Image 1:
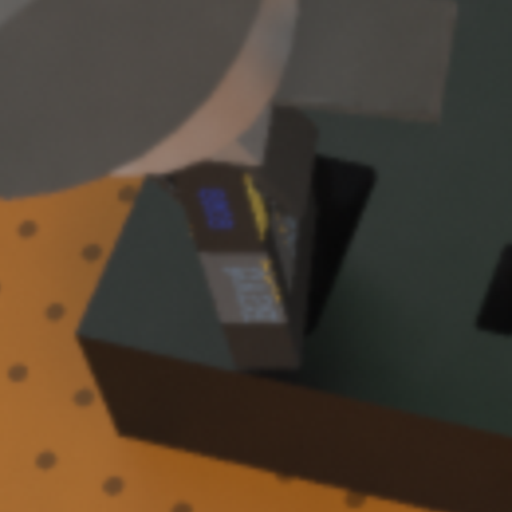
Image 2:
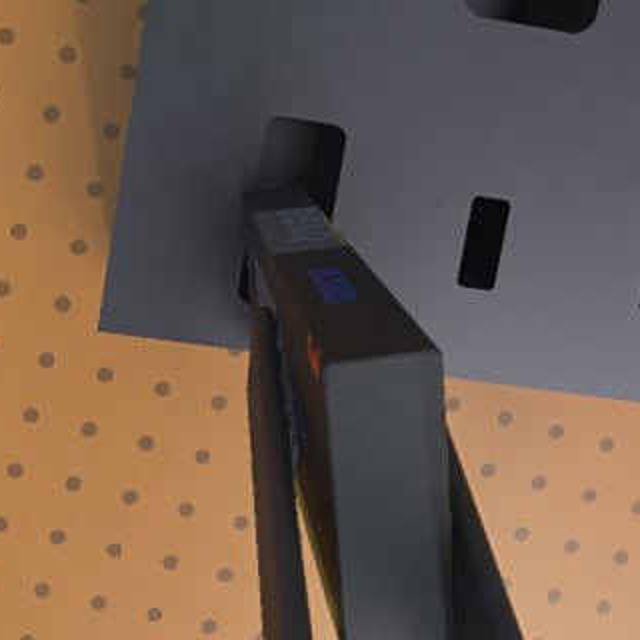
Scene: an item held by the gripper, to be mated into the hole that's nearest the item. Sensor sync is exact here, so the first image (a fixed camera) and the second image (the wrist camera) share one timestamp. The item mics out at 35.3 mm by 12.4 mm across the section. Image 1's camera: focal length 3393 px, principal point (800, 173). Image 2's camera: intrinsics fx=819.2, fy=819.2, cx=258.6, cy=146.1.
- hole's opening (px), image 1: (305, 243)
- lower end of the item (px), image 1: (276, 286)
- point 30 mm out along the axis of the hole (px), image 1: (280, 158)
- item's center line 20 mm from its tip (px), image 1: (261, 234)
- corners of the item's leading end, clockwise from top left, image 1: (253, 205), (317, 206), (300, 369), (234, 368)
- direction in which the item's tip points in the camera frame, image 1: [0.00, 0.50, 0.86]
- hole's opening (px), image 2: (292, 214)
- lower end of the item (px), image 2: (278, 272)
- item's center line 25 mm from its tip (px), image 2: (298, 315)
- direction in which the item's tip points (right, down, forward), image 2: [-0.12, -0.15, 0.98]
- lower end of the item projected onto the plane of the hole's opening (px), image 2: (276, 269)
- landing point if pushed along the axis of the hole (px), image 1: (278, 292)
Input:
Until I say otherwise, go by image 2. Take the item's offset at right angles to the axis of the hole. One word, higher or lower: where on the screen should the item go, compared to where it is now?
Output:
higher
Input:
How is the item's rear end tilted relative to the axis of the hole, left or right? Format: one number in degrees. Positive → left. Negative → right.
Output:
-1.9
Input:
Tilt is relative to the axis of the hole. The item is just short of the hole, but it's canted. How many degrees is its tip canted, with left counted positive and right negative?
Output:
+1.9°
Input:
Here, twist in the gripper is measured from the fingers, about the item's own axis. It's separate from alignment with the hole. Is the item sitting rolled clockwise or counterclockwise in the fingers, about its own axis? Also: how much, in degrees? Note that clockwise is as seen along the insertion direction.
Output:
7.9° counterclockwise
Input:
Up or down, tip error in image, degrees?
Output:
Up 2.2°
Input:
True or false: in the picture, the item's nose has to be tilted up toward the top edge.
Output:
False
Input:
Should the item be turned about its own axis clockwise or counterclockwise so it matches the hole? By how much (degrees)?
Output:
14.5° clockwise
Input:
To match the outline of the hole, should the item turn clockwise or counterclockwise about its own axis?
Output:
clockwise
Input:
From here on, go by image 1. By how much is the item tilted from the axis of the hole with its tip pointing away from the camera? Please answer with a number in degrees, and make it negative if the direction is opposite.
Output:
2.8
